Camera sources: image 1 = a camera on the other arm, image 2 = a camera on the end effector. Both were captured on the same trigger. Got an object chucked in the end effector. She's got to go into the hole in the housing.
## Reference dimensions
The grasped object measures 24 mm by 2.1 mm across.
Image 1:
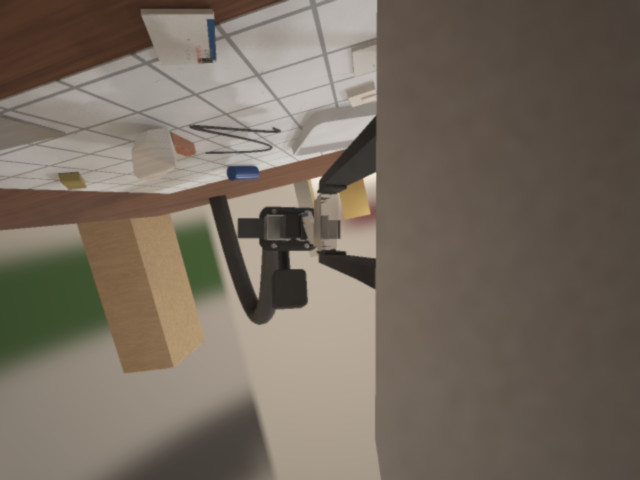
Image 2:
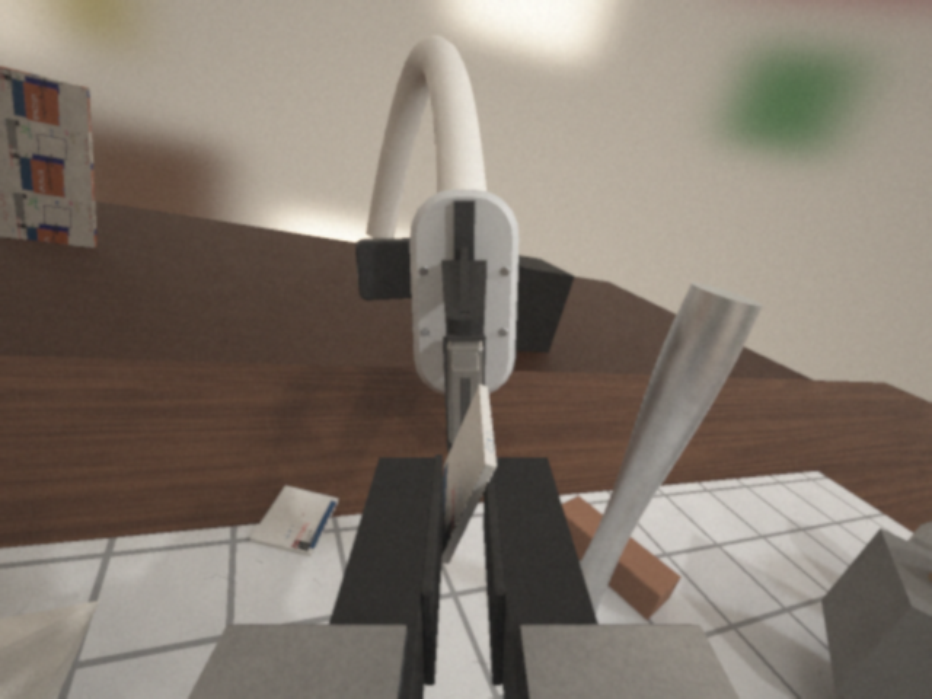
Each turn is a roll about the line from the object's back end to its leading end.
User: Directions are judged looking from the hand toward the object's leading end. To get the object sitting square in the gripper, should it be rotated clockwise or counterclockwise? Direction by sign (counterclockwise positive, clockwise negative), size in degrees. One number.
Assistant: +21

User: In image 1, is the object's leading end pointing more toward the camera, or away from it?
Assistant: toward

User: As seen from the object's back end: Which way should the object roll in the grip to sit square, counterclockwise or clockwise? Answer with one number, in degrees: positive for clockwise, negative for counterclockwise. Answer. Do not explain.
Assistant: -21

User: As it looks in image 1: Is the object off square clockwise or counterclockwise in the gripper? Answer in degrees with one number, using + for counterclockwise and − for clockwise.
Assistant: +21
